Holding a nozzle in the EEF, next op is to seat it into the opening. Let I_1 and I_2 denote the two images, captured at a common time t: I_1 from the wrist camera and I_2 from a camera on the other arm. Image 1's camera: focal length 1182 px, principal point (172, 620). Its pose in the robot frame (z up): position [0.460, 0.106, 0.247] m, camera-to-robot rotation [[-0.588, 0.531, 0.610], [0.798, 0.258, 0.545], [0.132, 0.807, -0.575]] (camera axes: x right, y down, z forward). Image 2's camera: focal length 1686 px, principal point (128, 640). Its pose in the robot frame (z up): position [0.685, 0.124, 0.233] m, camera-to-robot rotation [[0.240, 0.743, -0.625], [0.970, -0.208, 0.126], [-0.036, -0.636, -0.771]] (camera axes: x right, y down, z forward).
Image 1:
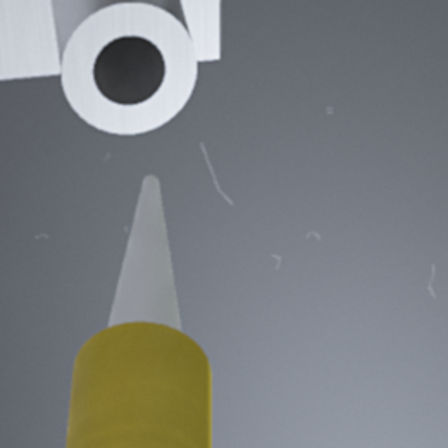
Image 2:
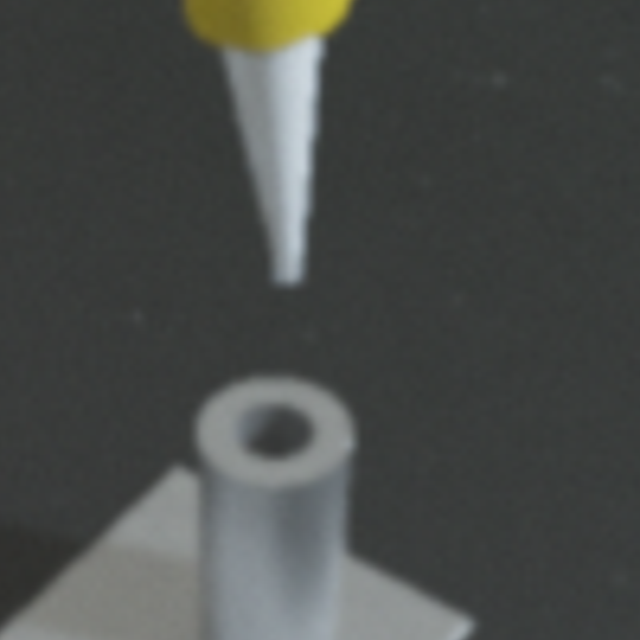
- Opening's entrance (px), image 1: (129, 71)
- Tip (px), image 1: (150, 181)
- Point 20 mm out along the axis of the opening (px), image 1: (145, 148)
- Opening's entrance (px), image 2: (274, 431)
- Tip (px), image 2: (288, 275)
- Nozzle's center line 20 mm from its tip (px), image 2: (278, 145)
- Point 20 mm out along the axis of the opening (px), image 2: (279, 313)
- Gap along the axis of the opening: 26.3 mm
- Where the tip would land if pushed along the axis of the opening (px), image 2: (281, 434)
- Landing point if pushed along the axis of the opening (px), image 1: (129, 78)
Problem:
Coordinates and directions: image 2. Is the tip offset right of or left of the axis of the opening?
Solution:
Right
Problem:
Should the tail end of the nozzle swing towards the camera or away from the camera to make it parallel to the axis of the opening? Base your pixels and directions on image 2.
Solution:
Away
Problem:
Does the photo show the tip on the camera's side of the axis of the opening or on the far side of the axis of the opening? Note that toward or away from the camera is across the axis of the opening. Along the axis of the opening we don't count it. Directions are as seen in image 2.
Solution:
Camera's side
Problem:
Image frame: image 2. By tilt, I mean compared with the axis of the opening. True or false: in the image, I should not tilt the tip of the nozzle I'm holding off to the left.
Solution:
False
